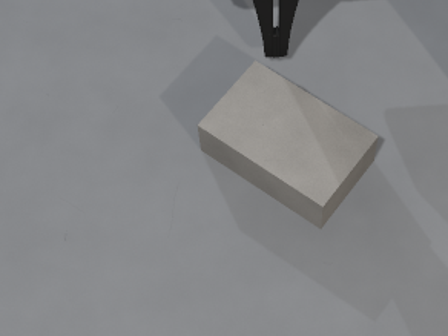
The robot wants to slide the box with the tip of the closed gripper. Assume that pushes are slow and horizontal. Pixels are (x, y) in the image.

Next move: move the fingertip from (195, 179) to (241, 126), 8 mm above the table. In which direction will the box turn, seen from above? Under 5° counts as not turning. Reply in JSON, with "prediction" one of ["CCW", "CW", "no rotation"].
{"prediction": "CW"}
